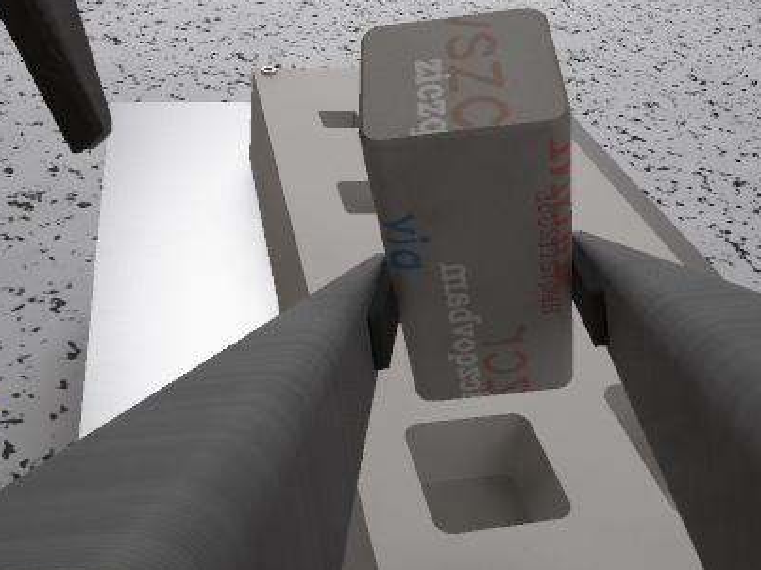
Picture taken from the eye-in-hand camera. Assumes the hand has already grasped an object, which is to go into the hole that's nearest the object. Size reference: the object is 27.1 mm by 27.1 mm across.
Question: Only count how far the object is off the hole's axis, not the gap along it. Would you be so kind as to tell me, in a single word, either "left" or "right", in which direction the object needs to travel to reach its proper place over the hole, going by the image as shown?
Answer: right
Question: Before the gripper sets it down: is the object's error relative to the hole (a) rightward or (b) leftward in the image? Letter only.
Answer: b
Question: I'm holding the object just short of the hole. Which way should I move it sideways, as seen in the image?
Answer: Right.
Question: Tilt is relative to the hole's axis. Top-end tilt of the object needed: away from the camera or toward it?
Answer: The top end needs tilting 17.3° away from the camera.
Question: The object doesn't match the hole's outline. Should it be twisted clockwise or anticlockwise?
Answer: anticlockwise
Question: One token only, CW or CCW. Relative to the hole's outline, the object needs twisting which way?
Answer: CCW
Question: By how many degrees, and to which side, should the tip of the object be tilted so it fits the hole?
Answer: 10.5° to the left
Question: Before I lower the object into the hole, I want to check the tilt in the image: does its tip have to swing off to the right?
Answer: No
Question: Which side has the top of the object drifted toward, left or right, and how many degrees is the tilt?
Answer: Left, 10.5°
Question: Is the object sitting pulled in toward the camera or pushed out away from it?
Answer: Pulled in toward the camera, 1 mm.
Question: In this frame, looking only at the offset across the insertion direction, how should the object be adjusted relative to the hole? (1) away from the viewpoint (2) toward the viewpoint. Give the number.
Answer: 1
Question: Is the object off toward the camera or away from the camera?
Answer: toward the camera
